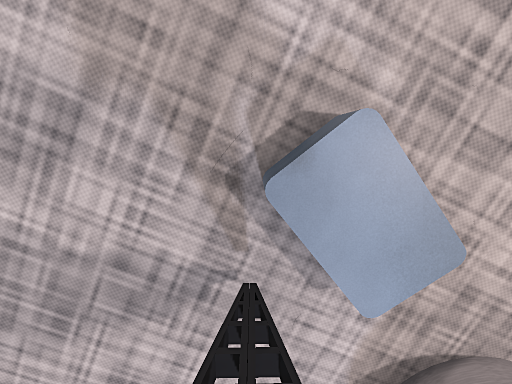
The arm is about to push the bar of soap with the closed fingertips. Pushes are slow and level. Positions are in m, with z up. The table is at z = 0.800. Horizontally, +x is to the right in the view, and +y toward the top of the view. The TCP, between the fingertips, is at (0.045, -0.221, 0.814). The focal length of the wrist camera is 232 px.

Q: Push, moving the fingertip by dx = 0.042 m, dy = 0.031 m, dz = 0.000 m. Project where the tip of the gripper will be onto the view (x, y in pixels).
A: (330, 234)

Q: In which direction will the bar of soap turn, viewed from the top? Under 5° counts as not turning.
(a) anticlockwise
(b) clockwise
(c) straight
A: c
